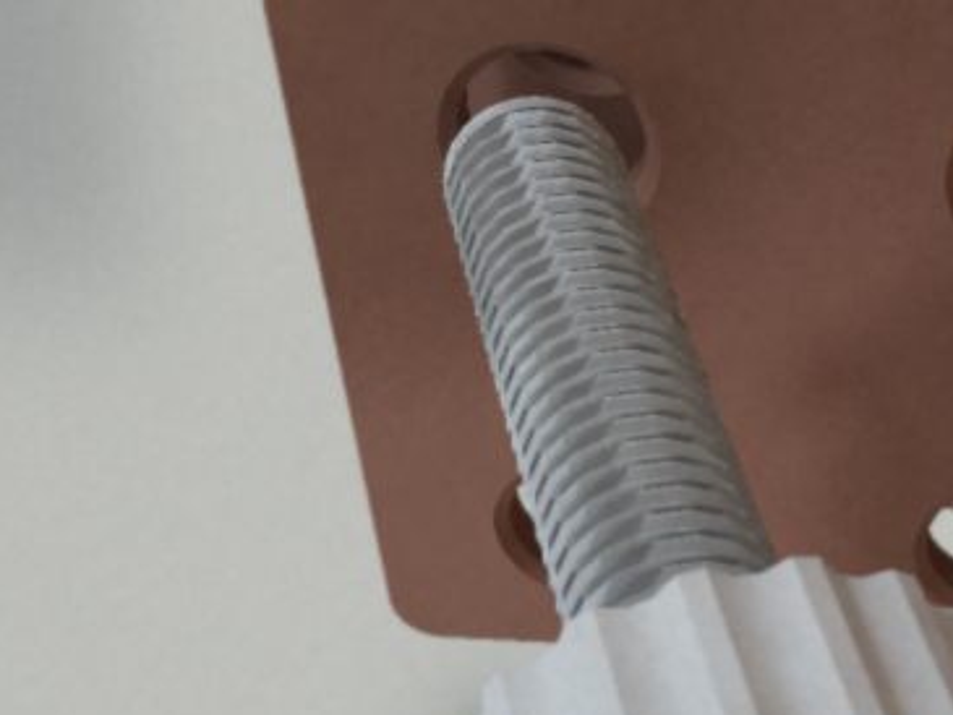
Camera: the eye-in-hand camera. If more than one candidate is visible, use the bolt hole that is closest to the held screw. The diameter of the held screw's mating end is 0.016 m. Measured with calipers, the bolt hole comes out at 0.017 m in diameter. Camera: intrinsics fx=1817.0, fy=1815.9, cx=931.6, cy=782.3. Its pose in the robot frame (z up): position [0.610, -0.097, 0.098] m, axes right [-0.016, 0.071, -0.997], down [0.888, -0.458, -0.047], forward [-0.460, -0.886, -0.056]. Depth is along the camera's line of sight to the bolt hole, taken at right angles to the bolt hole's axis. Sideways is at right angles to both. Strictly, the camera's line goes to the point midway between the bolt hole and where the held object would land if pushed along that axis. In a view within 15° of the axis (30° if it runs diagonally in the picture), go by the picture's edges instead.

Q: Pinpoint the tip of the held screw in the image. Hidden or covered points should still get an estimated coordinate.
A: (532, 176)
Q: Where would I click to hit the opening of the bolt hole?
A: (550, 148)
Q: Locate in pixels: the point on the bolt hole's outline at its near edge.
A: (571, 65)
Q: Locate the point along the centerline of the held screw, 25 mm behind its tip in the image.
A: (589, 347)
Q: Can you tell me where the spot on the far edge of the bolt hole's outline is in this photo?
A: (529, 225)
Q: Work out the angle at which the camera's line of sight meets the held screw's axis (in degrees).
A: 32°
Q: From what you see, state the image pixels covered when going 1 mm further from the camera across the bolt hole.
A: 9.7
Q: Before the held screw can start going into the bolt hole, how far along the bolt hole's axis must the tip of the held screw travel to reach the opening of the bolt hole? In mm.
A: 6.1 mm
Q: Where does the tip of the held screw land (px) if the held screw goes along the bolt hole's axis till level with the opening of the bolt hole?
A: (542, 138)
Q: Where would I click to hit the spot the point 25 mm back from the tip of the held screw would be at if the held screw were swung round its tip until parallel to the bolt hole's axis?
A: (487, 348)
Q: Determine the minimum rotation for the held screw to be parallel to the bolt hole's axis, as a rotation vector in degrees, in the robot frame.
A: [4, -18, 1]
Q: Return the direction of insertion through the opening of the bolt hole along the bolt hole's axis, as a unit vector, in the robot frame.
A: [-0.97, -0.23, 0.00]
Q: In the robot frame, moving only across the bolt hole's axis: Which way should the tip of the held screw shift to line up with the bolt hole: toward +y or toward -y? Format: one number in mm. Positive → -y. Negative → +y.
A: 0.9
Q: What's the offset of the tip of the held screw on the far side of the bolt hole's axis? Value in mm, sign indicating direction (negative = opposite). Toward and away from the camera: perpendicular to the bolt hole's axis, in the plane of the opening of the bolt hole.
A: -0.7
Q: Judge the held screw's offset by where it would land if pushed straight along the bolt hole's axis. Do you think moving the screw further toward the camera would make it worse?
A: Yes
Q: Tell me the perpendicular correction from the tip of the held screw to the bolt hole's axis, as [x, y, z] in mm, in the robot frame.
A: [0.2, -0.9, -0.6]
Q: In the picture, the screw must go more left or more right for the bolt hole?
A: More right
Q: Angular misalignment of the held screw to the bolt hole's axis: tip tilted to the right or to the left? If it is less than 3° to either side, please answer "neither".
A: left
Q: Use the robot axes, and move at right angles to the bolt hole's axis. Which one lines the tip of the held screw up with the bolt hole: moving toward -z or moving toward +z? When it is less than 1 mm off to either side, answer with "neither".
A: neither
